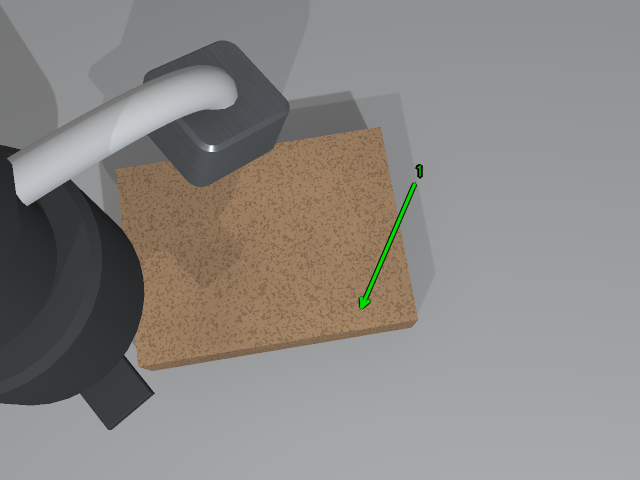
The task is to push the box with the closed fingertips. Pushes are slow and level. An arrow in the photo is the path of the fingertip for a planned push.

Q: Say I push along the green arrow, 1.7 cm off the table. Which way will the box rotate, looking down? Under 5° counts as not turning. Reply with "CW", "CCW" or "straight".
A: CW
